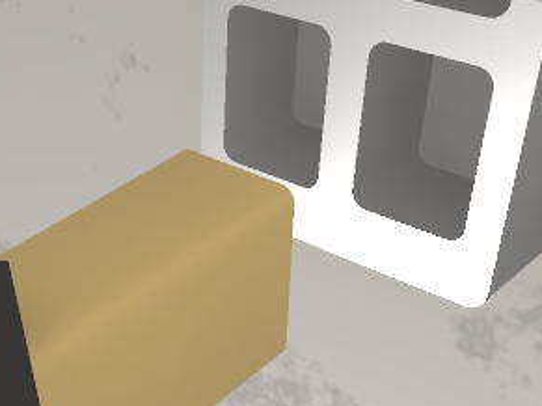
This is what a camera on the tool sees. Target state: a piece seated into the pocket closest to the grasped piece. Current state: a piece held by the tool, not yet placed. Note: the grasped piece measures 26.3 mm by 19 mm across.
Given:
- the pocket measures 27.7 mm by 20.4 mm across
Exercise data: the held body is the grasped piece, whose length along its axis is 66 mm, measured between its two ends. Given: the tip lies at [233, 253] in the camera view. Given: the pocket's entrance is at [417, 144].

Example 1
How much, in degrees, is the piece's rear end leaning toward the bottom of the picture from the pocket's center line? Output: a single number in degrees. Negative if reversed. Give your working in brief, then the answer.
Tip at [233, 253]
30 mm back along its center line: [76, 359]
If it were straight, that would be at [77, 353]
The difference has a component of 5.4 px toward the bottom of the picture
At about 8.33 px/mm, that's 5.4 / 8.33 = 0.6 mm
Its rear end leans asin(0.6 / 30) = 1° that way, so its tip points toward the top of the picture
So: 1

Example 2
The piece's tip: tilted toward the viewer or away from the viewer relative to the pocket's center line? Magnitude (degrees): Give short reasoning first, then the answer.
Tip at [233, 253]
30 mm back along its center line: [76, 359]
If it were straight, that would be at [77, 353]
The difference has a component of 3.9 px away from the viewer
At about 4.49 px/mm, that's 3.9 / 4.49 = 0.9 mm
Its rear end leans asin(0.9 / 30) = 2° that way, so its tip points toward the viewer
So: 2° toward

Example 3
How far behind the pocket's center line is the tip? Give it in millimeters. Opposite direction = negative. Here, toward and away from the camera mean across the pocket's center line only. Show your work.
Tip at [233, 253], pocket at [417, 144]
Gap along the axis ≈ 39.0 mm
Pushed straight in, it lands at [390, 154]
Its miss has a component of 28.7 px away from the viewer
Scale that way ≈ 5.52 px/mm
Offset = 28.7 / 5.52 = 5.2 mm
So: 5.2

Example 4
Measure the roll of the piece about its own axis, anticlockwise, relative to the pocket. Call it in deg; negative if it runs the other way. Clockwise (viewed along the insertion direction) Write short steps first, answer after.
Across its tip, its midline runs from [181, 230] to [290, 278]
Matched to the pocket, that would run from [181, 230] to [290, 278]
So it's rolled about 0°
So: 0
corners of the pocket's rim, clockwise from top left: [370, 38], [497, 71], [461, 245], [350, 204]
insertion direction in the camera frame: [0.69, -0.48, 0.55]
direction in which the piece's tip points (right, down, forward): [0.69, -0.50, 0.52]
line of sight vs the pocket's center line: 36°
